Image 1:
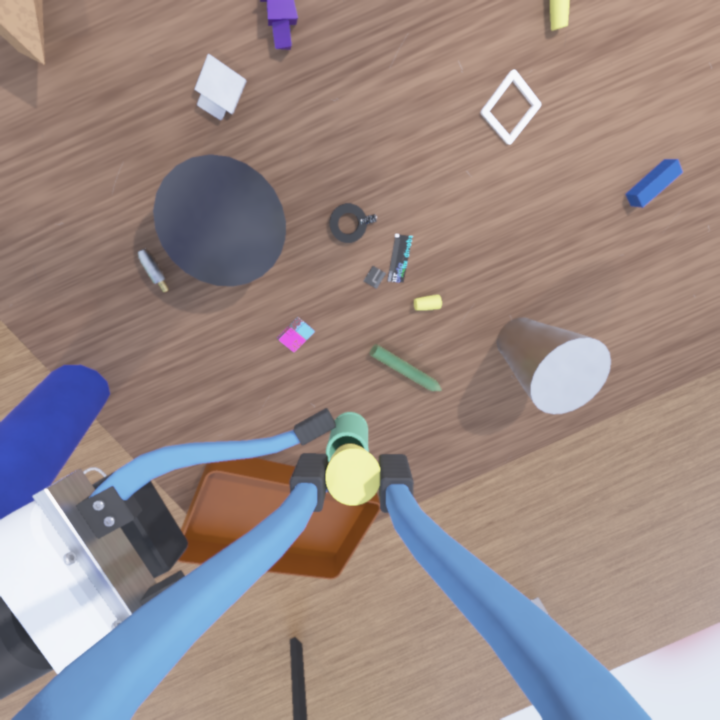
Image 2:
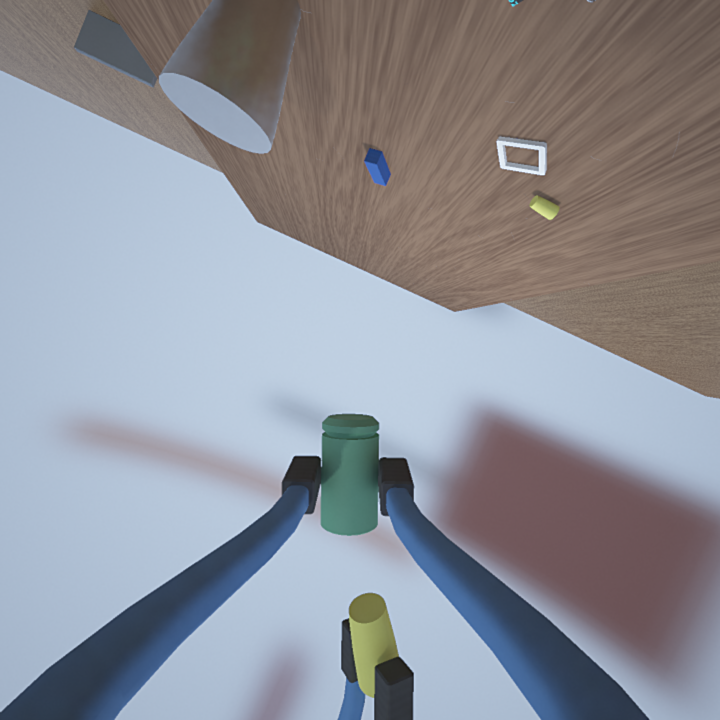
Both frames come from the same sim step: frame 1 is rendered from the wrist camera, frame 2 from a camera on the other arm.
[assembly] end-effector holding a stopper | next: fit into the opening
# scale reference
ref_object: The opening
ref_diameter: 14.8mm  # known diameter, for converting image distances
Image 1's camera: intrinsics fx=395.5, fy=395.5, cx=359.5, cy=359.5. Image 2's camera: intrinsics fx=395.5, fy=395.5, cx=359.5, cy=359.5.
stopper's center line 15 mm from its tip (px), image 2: (374, 647)
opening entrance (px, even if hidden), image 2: (349, 523)
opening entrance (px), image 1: (347, 452)
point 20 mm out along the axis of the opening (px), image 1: (344, 473)
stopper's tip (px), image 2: (367, 607)
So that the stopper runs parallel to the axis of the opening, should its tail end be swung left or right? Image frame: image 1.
left
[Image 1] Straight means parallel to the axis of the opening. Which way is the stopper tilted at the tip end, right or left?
Left
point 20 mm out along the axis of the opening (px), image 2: (348, 589)
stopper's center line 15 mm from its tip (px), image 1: (351, 469)
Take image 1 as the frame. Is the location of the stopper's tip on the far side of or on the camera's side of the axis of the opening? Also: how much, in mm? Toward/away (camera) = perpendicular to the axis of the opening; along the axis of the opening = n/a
8.1 mm to the camera's side
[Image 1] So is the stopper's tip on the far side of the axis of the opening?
no
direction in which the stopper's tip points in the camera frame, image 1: [-0.06, 0.11, 0.99]
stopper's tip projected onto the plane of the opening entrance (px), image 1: (352, 434)
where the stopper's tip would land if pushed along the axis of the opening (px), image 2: (368, 516)
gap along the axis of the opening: 28.6 mm
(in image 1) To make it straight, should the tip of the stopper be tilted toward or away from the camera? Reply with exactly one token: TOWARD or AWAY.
TOWARD
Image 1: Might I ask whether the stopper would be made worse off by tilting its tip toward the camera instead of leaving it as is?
No
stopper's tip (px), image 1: (349, 462)
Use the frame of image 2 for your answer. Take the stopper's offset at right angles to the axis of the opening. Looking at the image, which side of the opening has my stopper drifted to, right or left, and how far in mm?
Right, 6.0 mm
